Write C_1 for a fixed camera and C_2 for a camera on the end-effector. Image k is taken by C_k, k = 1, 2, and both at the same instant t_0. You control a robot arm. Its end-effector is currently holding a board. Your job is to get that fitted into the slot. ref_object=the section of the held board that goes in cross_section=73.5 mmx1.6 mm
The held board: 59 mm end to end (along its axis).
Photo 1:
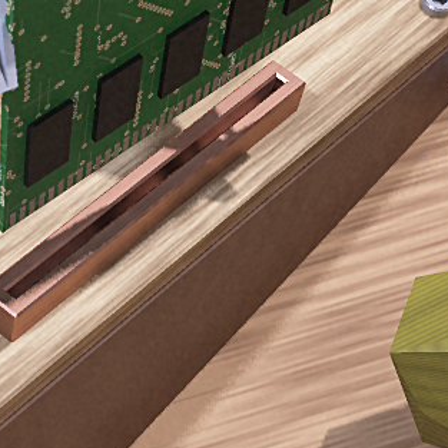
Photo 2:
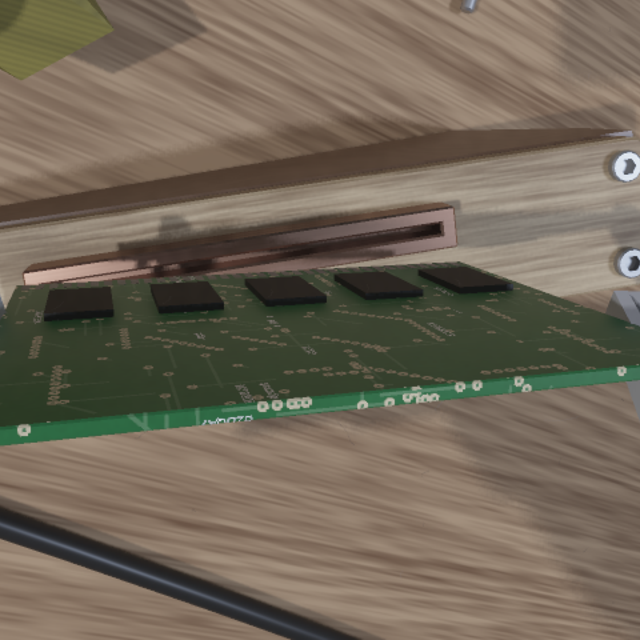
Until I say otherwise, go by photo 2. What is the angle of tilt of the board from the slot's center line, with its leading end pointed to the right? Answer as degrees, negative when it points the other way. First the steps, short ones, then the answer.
Leading end at x=253, y=277
50 mm back along its center line: x=354, y=367
If it were straight, that would be at x=291, y=383
The difference has a component of 63.3 px to the right
At about 9.78 px/mm, that's 63.3 / 9.78 = 6.5 mm
Its tail end leans asin(6.5 / 50) = 7° that way, so its leading end points to the left
Answer: -7

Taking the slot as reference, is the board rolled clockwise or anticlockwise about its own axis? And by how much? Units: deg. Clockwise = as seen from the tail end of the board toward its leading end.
Clockwise, 8 degrees

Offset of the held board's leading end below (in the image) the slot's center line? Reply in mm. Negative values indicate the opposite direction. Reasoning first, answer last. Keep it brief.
Leading end at x=253, y=277, slot at x=247, y=259
Gap along the axis ≈ 15.3 mm
Pushed straight in, it lands at x=247, y=259
Its miss has a component of 0.2 px toward the bottom of the picture
Scale that way ≈ 5.36 px/mm
Offset = 0.2 / 5.36 = 0.0 mm
Answer: 0.0

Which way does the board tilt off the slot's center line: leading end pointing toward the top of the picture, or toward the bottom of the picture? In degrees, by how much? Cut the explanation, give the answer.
Down, 1 degree
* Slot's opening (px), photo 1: x=153, y=179
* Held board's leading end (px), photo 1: x=169, y=116
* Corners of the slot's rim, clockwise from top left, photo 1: x=11, y=285, x=272, y=77, x=281, y=83, x=20, y=292
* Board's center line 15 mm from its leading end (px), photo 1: x=179, y=57
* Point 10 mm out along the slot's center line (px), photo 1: x=164, y=138
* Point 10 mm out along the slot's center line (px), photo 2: x=251, y=270
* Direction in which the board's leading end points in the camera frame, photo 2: [-0.25, -0.14, 0.96]
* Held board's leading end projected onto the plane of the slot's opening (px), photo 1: x=153, y=178

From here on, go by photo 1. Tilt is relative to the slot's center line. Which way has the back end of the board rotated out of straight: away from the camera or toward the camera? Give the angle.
Toward the camera, 7°

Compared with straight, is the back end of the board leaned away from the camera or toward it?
Toward the camera

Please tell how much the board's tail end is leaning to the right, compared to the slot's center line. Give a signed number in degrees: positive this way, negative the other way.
-3
